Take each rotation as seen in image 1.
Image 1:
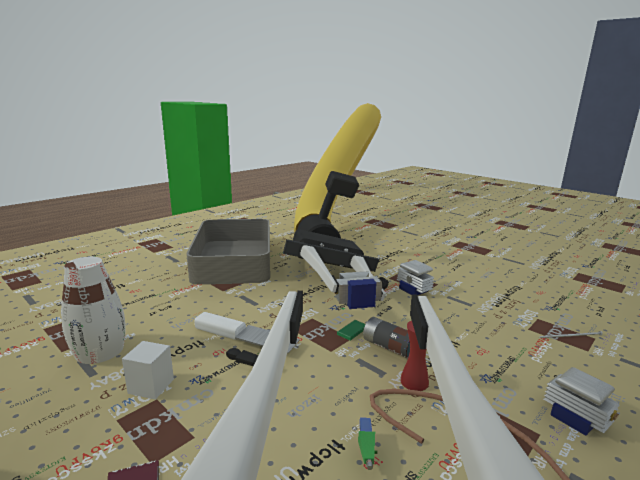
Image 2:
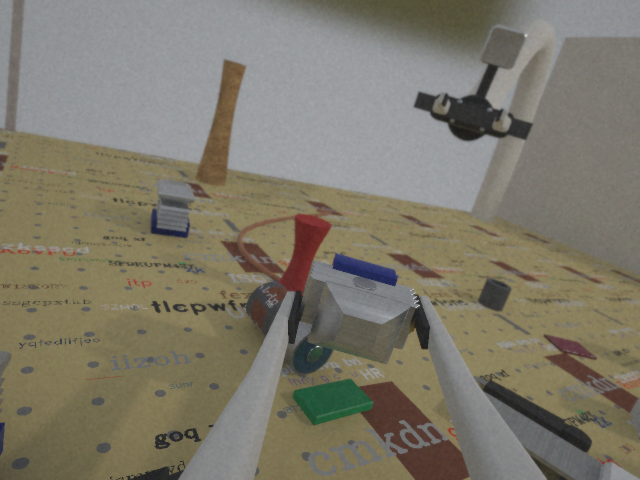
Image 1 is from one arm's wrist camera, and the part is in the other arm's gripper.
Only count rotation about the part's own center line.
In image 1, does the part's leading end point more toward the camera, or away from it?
Toward

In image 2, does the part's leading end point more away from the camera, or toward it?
Away

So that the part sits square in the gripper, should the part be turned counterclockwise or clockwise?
Clockwise
